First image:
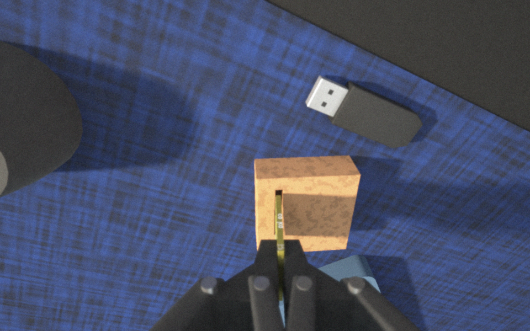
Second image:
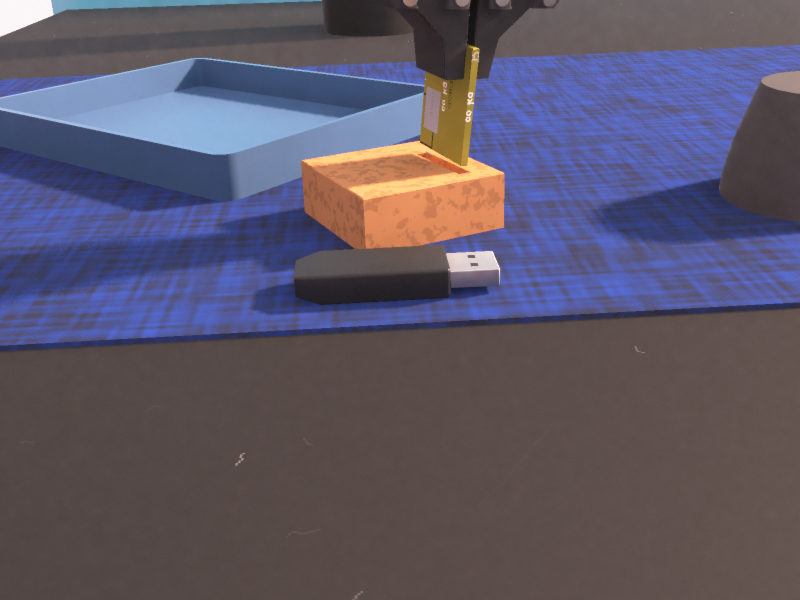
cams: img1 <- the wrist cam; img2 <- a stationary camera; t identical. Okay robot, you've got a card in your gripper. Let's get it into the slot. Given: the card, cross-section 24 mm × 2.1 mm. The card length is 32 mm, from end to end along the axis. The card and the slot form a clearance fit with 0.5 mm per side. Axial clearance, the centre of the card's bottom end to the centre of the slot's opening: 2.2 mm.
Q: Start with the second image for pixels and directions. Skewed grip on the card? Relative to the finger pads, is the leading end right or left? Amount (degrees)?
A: 0°

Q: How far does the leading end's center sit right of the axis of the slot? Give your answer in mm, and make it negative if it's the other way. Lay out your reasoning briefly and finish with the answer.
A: Leading end at [442, 154], slot at [441, 162]
Gap along the axis ≈ 2.2 mm
Pushed straight in, it lands at [442, 161]
Its miss has a component of 0.9 px right
Scale that way ≈ 3.48 px/mm
Offset = 0.9 / 3.48 = 0.3 mm
So: 0.3

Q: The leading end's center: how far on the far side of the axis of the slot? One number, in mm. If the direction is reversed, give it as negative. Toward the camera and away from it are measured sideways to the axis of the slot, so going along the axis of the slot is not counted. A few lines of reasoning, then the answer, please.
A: The second image: leading end at [442, 154], slot at [441, 162]
The first image: leading end at [277, 218], slot at [278, 213]
Let g be the gap along the axis, d the offset away from the second image's camera, and s the offset to the right in the second image
s ≈ 0.3 mm
In the second image it looks 2.4 mm out along the axis: 0.96 g + 0.27 d = 2.4
In the first image it looks -0.8 mm across the axis (right is positive): -0.62 d - 0.79 s = -0.8
Solving: g = 2.2 mm, d = 0.9 mm
So: 0.9
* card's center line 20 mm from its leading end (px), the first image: [279, 252]
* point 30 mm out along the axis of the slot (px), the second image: [440, 55]
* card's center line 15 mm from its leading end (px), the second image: [447, 102]
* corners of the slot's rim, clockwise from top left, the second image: [416, 153], [425, 151], [469, 171], [459, 173]
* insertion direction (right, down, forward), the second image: [0.03, 0.91, 0.42]
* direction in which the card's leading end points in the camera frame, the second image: [-0.07, 0.90, 0.43]
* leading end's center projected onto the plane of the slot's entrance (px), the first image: [277, 214]

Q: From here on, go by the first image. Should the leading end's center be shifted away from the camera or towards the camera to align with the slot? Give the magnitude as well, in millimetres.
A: 0.5 mm towards
